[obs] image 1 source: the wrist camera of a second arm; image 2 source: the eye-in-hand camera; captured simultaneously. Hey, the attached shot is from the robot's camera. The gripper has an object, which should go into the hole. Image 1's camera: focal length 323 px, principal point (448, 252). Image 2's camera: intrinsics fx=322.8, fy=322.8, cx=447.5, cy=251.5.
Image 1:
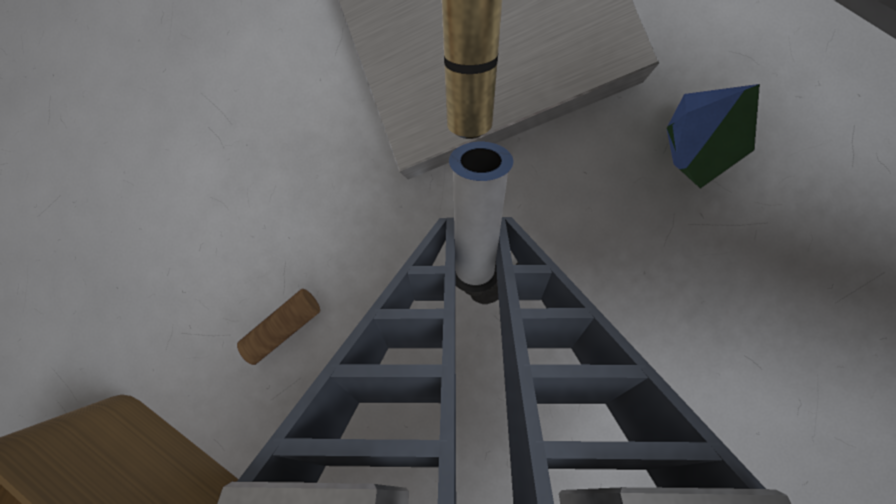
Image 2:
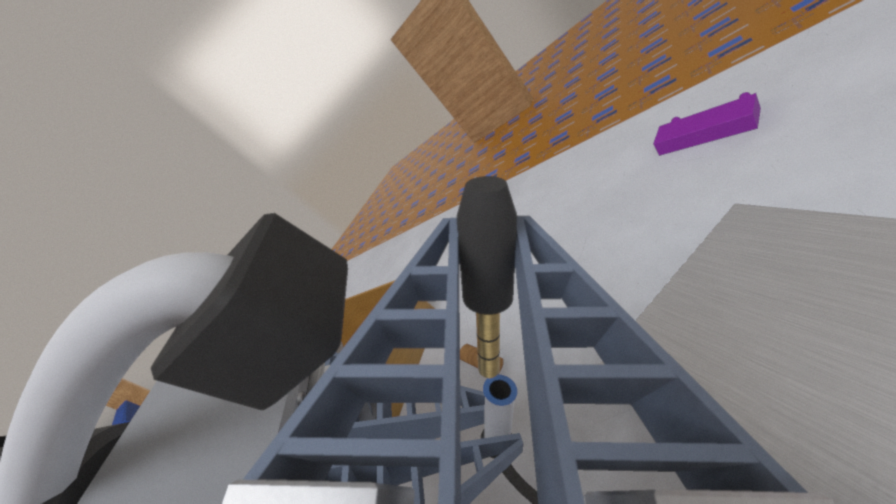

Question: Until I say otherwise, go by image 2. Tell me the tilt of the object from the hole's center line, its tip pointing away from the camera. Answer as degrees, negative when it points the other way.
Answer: 0
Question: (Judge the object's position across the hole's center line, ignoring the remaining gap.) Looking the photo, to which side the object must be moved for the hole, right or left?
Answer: Right
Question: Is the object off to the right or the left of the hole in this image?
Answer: The left
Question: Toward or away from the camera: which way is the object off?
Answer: Away from the camera
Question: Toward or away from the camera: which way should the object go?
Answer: Toward the camera
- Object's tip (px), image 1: (469, 129)
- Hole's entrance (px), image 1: (480, 160)
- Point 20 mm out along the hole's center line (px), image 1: (489, 16)
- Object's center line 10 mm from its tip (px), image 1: (470, 52)
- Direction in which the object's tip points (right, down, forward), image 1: [0.04, 0.60, 0.80]
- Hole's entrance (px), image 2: (500, 389)
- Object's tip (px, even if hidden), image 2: (488, 370)
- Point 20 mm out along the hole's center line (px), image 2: (502, 347)
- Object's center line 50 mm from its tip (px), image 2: (486, 226)
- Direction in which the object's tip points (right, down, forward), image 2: [0.08, 0.82, 0.56]
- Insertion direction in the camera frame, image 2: [0.06, 0.82, 0.56]
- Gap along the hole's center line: 7.4 mm
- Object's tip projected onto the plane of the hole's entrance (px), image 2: (488, 385)
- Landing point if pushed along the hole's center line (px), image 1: (468, 172)
